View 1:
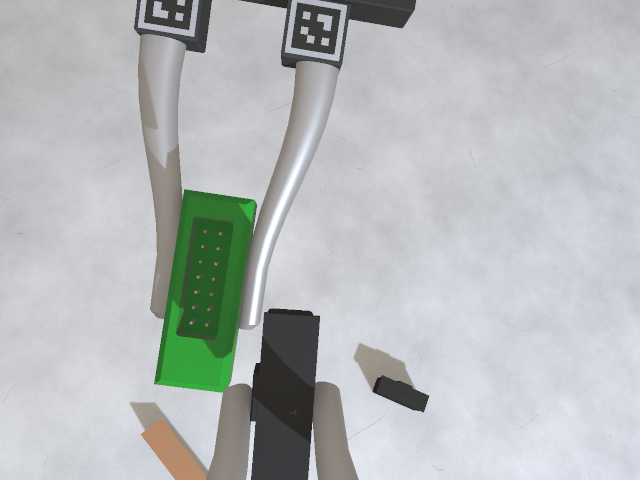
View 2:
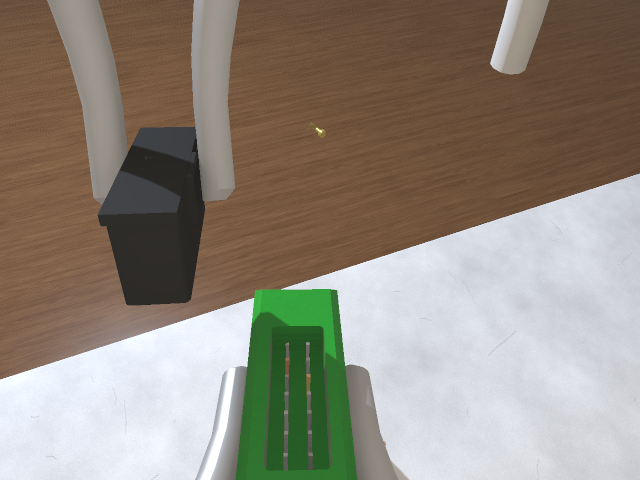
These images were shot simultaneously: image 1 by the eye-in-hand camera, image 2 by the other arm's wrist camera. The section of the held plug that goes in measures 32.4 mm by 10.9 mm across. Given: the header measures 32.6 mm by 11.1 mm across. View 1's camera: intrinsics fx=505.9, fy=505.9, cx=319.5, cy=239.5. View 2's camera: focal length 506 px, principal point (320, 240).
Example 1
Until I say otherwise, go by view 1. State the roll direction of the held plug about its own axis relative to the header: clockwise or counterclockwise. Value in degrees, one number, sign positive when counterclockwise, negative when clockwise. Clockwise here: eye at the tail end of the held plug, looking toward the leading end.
4
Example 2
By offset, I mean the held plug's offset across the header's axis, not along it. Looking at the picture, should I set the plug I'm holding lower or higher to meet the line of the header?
higher
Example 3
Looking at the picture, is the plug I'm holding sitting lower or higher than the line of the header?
lower
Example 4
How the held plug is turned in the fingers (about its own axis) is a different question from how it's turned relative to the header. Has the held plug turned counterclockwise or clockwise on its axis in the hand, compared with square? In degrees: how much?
clockwise, 5°
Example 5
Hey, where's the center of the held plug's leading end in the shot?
(285, 377)
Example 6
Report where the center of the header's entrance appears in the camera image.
(204, 278)
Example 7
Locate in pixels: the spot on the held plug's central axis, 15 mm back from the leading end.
(285, 394)
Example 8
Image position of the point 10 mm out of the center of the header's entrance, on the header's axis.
(198, 279)
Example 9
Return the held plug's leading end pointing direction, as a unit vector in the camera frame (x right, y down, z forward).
[-0.07, 0.03, 1.00]
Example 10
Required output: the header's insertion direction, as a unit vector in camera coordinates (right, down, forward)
[-0.07, 0.03, 1.00]
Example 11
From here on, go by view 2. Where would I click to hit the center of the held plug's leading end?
(170, 250)
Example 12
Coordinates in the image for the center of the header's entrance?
(297, 387)
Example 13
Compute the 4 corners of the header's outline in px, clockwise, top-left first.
(271, 326), (323, 325), (333, 469), (263, 470)
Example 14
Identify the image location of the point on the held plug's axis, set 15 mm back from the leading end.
(159, 182)
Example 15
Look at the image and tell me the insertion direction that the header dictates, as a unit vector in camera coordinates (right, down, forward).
[-0.02, 0.83, 0.56]
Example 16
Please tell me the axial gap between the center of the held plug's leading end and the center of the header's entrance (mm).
17.4 mm
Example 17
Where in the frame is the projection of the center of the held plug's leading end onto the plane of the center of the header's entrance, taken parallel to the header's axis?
(182, 316)
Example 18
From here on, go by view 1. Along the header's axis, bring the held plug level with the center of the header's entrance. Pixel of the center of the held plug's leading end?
(285, 362)
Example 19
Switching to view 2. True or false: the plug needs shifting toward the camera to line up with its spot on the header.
True
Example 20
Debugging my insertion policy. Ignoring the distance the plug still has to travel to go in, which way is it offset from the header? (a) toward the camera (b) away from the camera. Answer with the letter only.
b
